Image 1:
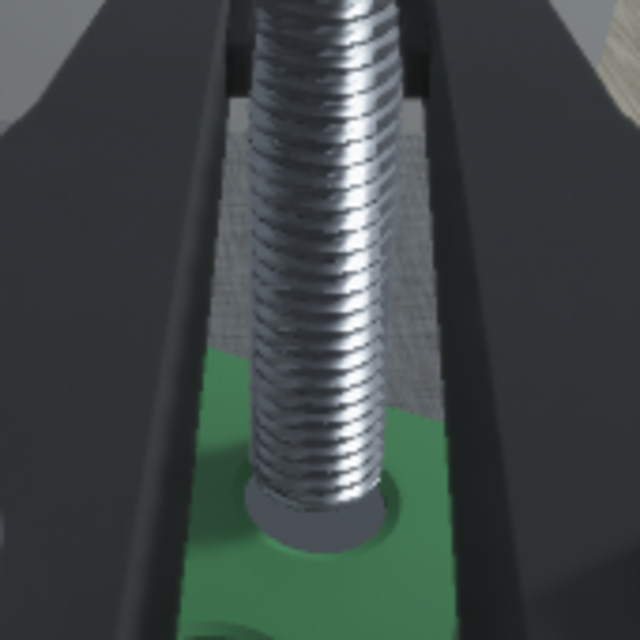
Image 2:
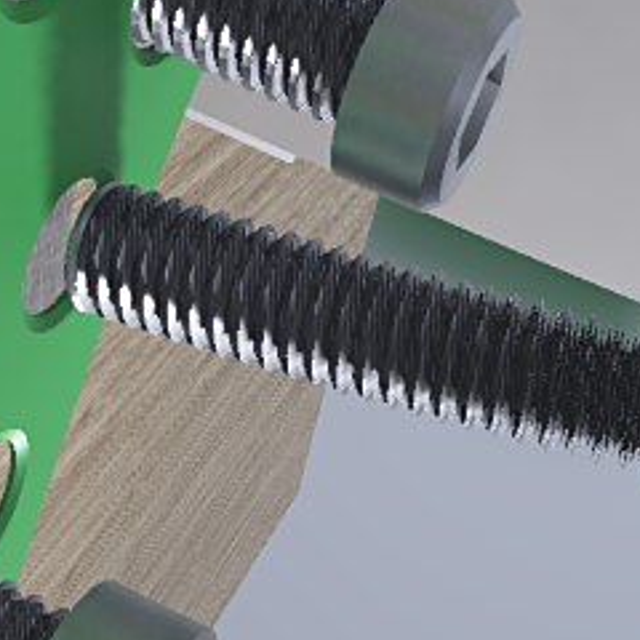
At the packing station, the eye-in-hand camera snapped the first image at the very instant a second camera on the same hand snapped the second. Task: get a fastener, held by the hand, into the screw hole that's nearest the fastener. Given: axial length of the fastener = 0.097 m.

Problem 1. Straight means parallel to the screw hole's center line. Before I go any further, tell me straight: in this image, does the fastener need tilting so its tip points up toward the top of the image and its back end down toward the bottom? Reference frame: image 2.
Yes
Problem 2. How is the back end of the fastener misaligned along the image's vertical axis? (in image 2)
Tilted up
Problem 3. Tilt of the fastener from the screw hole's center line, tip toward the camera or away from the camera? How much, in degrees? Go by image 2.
Away, 3°
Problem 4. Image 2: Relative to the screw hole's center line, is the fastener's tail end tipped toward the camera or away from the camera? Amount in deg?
Toward, 3°
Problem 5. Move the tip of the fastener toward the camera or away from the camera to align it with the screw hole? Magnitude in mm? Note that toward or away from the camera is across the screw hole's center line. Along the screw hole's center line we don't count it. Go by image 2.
Toward, 3 mm
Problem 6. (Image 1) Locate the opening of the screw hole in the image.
(316, 496)
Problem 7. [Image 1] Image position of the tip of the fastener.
(316, 468)
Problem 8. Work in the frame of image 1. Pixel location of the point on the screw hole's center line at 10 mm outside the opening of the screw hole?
(330, 443)
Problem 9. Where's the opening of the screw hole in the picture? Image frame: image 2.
(70, 251)
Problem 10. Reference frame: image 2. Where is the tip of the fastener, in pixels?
(94, 243)
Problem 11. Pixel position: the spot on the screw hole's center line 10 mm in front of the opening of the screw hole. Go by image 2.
(145, 287)
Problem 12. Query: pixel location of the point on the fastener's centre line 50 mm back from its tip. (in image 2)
(511, 367)
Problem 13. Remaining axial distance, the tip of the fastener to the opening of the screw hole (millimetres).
1 mm
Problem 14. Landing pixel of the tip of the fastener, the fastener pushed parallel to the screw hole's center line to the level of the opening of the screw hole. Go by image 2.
(86, 239)
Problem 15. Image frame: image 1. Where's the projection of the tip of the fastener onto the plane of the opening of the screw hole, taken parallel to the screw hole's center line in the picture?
(314, 474)
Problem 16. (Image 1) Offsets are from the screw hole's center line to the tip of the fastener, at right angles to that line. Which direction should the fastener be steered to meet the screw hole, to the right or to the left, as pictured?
It should be steered to the right.
